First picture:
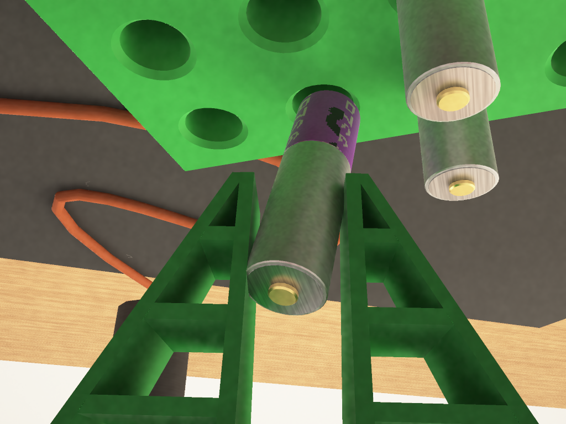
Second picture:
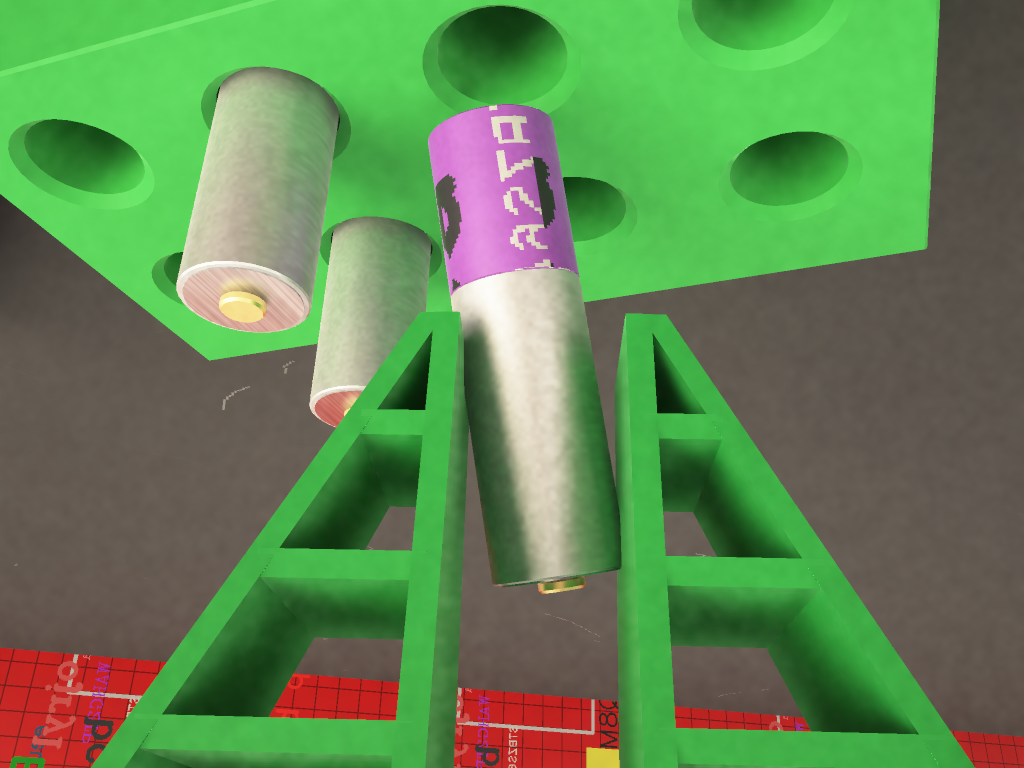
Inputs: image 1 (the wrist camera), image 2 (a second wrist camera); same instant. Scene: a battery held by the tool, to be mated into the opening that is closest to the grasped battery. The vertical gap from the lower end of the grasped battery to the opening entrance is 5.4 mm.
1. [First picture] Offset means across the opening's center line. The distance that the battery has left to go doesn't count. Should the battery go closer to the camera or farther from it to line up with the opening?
Farther
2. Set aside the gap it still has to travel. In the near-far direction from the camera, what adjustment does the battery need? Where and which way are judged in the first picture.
Move it farther from the camera.
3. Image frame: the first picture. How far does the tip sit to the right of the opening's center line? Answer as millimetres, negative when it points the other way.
1.5
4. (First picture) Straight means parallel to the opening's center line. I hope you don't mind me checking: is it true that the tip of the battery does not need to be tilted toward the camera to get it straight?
No
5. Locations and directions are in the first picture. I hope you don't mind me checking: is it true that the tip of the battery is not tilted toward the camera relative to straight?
Yes
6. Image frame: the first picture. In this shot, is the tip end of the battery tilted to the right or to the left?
It's tilted to the right.
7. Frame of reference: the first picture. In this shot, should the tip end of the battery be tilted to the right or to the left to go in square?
It should be tilted to the left.
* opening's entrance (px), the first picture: [322, 109]
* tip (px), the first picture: [328, 116]
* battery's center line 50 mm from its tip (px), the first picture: [284, 291]
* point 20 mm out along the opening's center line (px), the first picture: [322, 181]
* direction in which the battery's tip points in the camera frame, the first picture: [0.21, -0.69, 0.69]
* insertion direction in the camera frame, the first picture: [0.03, -0.89, 0.46]
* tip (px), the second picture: [490, 131]
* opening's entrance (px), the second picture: [501, 68]
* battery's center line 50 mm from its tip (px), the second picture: [560, 577]
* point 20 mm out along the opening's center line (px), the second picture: [495, 212]
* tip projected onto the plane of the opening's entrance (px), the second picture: [492, 95]
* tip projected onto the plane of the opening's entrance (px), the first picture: [328, 97]
